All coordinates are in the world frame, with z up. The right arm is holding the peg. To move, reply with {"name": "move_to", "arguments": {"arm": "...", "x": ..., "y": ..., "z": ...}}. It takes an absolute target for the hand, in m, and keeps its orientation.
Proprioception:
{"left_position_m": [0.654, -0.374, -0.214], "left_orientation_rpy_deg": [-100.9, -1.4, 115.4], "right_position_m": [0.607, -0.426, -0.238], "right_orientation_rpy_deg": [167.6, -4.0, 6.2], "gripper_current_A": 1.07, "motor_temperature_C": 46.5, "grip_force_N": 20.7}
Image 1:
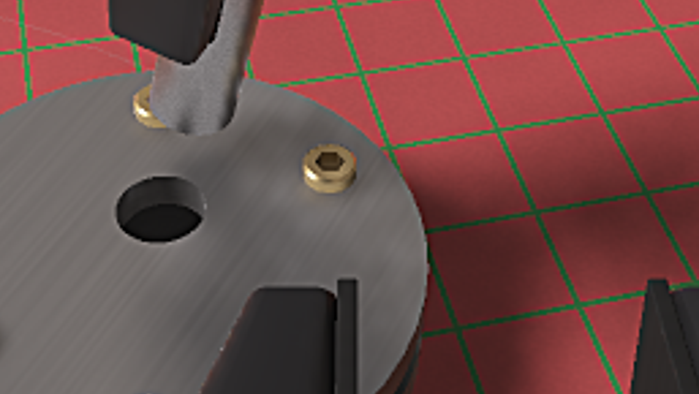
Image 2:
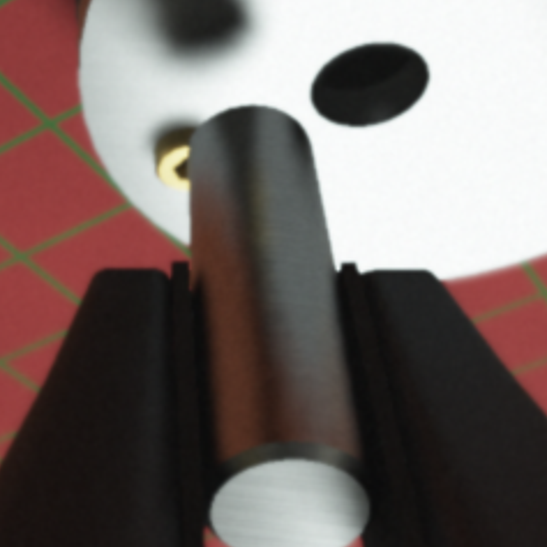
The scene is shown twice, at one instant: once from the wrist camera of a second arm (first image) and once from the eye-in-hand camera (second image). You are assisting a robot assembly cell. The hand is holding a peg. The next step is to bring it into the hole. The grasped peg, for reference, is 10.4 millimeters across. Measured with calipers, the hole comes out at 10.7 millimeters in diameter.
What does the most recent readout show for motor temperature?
46.5 C

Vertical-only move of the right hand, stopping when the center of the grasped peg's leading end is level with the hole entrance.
{"name": "move_to", "arguments": {"arm": "right", "x": 0.607, "y": -0.426, "z": -0.244}}

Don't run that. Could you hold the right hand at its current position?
{"name": "move_to", "arguments": {"arm": "right", "x": 0.607, "y": -0.426, "z": -0.238}}
